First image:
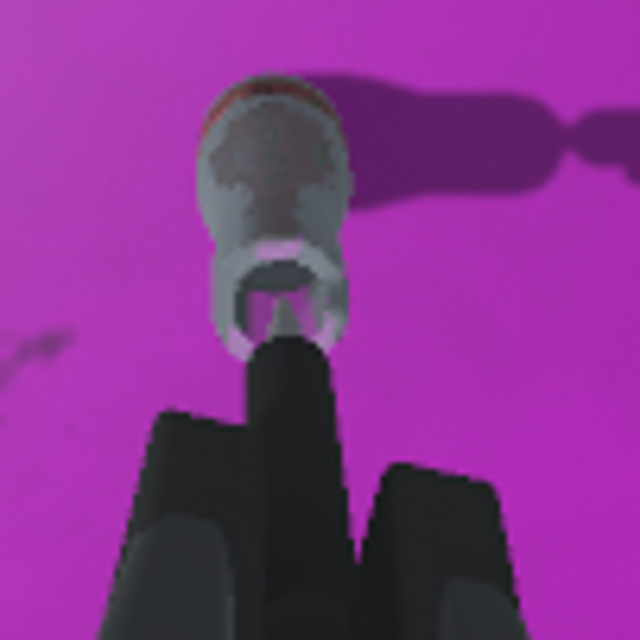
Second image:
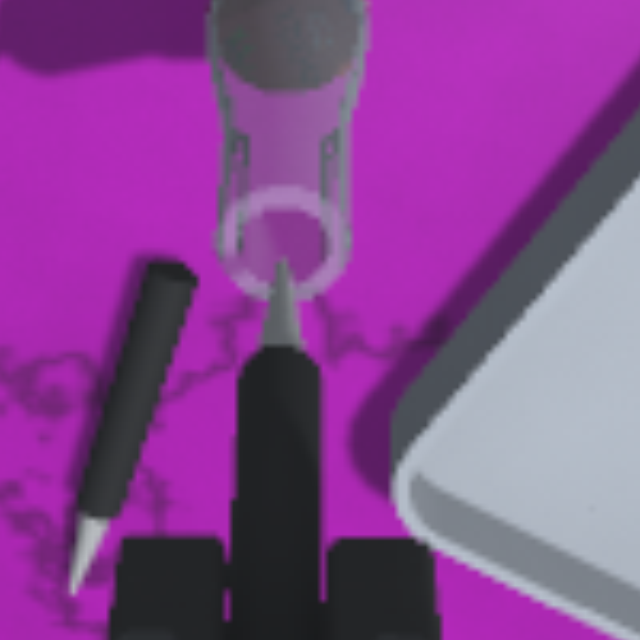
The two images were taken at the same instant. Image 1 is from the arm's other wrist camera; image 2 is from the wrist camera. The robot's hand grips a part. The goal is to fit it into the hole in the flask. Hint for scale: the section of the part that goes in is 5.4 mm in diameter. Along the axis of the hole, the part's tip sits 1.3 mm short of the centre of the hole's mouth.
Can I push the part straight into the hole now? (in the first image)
Yes. It's lined up and straight, so guide it straight in.
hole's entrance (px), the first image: (280, 306)
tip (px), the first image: (283, 300)
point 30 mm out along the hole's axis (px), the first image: (287, 423)
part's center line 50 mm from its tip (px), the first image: (296, 526)
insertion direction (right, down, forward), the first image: [-0.03, -0.11, 0.99]
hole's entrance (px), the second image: (282, 247)
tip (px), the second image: (282, 261)
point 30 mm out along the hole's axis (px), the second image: (278, 420)
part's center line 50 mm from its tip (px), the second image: (275, 585)
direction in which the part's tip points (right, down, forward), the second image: [0.02, -0.65, 0.76]
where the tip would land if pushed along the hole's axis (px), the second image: (282, 255)
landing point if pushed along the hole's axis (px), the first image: (282, 296)
